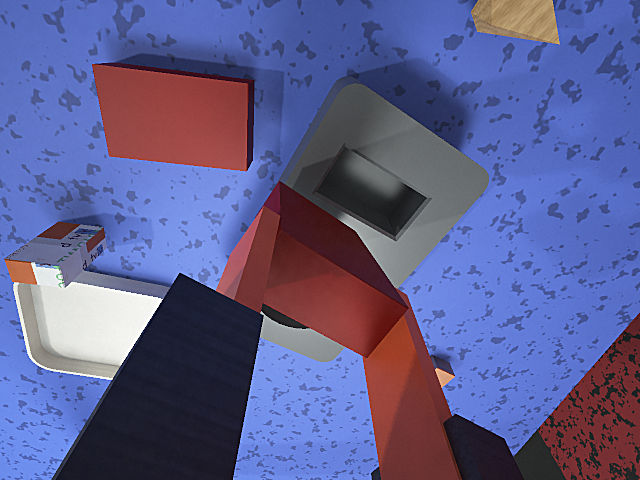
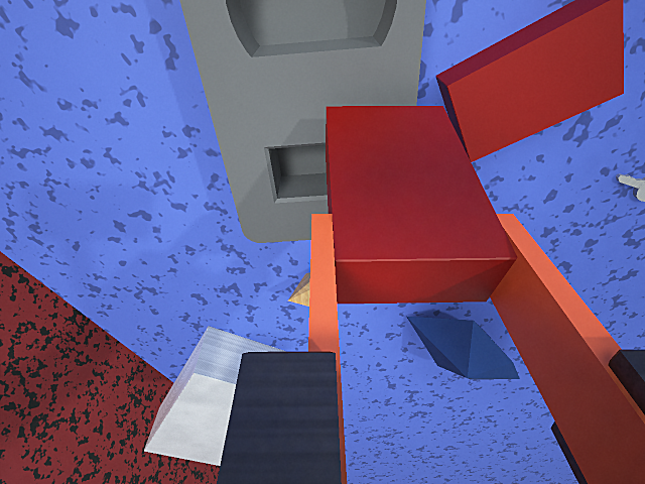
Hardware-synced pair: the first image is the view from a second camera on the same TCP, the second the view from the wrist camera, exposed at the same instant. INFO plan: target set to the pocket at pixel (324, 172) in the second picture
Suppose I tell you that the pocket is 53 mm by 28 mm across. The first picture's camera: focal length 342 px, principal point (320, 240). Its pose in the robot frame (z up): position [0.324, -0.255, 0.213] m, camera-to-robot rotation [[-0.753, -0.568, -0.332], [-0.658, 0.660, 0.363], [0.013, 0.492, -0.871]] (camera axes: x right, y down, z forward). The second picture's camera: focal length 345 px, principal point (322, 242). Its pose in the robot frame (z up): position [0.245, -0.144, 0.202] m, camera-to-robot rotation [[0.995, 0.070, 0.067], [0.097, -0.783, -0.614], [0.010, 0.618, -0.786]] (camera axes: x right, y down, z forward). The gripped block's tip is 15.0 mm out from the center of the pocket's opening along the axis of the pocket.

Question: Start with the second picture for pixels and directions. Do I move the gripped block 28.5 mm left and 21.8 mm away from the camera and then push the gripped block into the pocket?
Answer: Not yet. Tilt the gripped block's rear end 11° toward the camera, pivoting on its leading end. Roll it 4° counterclockwise, as seen from its rear end. Then make that move, and guide it straight in.
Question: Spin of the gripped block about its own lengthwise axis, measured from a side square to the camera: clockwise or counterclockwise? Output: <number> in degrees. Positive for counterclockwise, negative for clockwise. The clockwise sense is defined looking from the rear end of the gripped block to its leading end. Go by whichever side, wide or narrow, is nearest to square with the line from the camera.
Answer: -19
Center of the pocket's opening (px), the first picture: (372, 196)
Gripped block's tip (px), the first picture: (306, 223)
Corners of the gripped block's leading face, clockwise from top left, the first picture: (279, 180), (355, 230), (331, 263), (255, 216)
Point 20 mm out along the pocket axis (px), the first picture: (378, 211)
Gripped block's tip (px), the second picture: (380, 129)
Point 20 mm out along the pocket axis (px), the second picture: (325, 192)
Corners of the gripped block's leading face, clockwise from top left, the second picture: (326, 105), (442, 105), (429, 151), (325, 151)
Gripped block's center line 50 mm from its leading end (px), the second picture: (401, 214)
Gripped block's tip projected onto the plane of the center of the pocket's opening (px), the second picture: (376, 117)
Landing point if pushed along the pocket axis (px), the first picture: (307, 211)
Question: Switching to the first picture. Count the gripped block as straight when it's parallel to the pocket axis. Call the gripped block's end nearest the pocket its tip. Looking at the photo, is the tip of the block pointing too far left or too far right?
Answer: It's pointing too far left.
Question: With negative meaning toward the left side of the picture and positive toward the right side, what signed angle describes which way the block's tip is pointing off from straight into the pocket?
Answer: -8°
